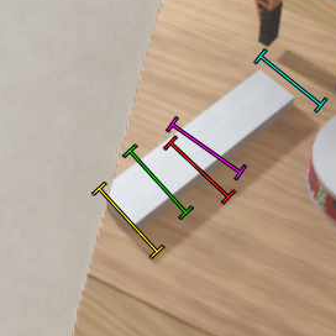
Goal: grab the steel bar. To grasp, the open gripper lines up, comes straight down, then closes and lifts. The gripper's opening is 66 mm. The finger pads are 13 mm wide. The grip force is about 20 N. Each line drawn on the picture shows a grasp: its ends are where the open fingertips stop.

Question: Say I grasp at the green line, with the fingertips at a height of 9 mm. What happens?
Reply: It swings in the fingers, since they grip too far from its center of mass.
